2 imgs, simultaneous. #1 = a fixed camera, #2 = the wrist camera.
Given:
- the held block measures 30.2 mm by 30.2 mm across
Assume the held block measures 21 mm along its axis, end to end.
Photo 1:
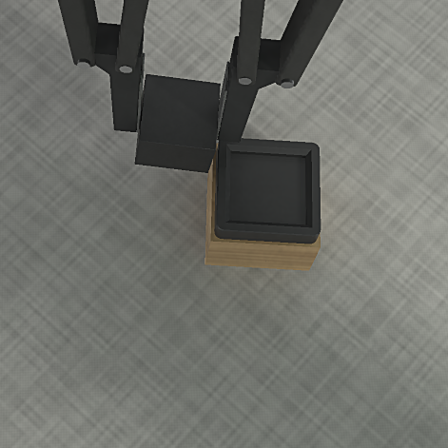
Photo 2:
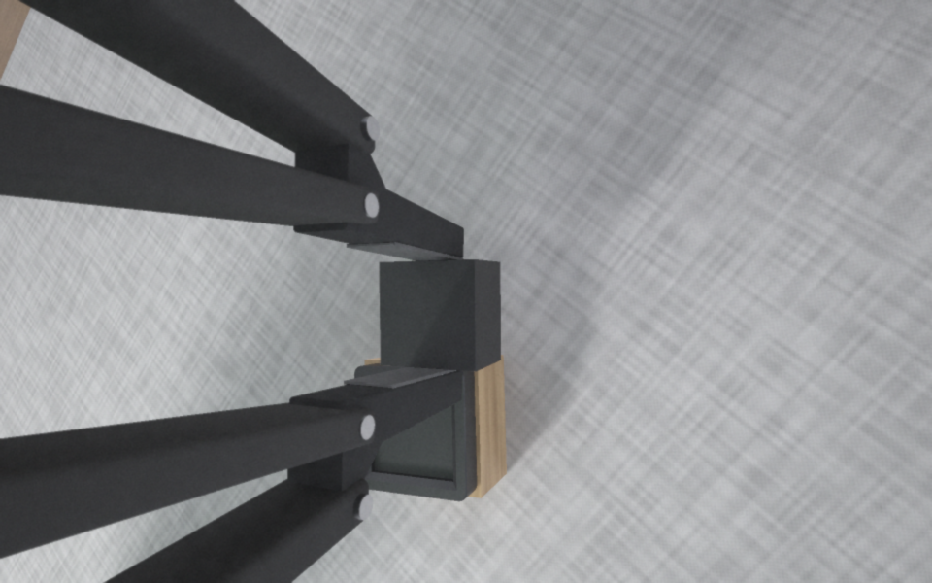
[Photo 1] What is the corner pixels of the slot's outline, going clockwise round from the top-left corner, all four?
(231, 148), (306, 153), (307, 222), (229, 218)
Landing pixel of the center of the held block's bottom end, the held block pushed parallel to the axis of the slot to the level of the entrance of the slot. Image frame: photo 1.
(174, 137)
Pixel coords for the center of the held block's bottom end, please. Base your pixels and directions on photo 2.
(456, 310)
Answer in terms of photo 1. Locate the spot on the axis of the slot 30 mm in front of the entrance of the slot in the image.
(280, 152)
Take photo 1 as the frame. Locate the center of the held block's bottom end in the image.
(174, 136)
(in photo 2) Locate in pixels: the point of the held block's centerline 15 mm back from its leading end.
(435, 313)
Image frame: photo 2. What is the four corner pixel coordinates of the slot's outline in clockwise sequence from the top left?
(366, 381), (448, 384), (450, 483), (368, 473)
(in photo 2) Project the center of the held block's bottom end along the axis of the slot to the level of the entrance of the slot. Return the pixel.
(457, 310)
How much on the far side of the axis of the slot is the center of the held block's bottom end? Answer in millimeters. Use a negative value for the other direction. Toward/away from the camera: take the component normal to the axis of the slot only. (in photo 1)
12
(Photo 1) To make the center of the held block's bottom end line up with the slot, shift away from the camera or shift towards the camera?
Towards
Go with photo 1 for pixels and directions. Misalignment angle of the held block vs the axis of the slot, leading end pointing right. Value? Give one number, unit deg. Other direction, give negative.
-3
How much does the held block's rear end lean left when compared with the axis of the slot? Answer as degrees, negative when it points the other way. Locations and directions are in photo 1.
-3
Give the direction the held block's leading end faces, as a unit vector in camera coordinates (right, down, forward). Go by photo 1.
[-0.11, 0.38, 0.92]
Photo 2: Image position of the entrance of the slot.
(407, 430)
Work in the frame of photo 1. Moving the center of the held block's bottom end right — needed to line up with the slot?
Yes
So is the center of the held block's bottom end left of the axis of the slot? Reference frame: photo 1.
Yes
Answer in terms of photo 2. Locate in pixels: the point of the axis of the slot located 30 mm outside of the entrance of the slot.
(352, 454)
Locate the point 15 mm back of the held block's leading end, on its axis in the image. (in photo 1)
(178, 118)
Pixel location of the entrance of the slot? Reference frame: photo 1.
(268, 185)
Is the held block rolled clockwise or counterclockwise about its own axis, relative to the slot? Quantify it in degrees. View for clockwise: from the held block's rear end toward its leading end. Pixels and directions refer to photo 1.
2° clockwise
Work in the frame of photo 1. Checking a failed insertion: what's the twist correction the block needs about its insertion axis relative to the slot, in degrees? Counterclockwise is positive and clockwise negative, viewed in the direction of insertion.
2°
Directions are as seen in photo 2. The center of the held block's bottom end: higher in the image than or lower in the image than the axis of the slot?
Higher
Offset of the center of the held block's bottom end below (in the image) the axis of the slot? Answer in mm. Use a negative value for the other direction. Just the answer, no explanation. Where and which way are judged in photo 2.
-34
